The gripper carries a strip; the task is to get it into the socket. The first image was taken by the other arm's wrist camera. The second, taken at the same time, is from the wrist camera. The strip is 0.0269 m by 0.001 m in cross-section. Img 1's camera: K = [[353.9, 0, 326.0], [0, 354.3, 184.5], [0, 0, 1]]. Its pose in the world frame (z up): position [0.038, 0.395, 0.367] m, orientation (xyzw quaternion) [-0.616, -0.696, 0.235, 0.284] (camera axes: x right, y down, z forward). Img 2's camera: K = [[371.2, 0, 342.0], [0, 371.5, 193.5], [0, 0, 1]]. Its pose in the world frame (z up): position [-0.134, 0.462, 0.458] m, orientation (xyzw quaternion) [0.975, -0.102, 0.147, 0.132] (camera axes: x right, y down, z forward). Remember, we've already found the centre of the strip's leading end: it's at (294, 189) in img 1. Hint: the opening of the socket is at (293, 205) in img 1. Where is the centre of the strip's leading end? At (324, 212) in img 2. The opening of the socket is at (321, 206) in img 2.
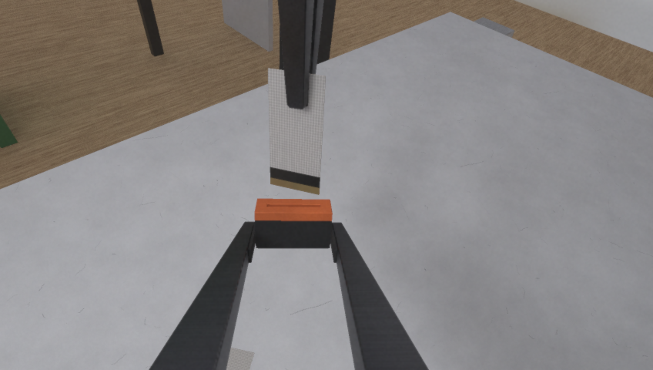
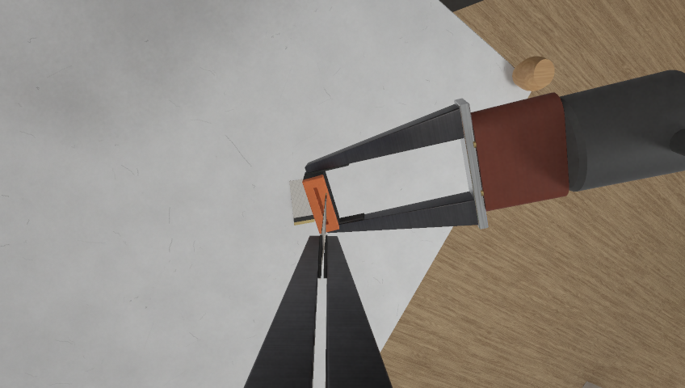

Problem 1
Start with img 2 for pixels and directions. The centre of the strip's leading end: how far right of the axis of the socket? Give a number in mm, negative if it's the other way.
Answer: 2.5

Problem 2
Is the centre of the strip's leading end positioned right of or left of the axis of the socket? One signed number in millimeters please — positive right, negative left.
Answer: 2.5

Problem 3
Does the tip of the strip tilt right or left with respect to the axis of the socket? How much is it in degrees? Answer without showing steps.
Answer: Left, 2 degrees

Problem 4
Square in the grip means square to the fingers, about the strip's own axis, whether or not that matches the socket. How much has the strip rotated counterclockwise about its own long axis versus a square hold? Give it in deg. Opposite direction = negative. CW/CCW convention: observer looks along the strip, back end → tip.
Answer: -4

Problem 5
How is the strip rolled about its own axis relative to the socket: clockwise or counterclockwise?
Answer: Clockwise
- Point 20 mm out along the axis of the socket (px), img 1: (294, 171)
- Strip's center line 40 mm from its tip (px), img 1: (295, 113)
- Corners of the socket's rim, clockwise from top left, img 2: (313, 188), (316, 187), (328, 223), (325, 224)
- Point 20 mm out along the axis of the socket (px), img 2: (319, 218)
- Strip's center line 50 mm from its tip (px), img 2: (322, 249)
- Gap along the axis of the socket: 11.5 mm
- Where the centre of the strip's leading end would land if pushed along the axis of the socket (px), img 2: (324, 205)
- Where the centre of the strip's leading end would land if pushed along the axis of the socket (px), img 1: (294, 208)

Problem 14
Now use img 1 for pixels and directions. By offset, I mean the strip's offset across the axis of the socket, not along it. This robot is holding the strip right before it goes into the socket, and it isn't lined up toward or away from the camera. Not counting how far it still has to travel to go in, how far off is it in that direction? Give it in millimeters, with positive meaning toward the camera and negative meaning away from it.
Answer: +2.7 mm
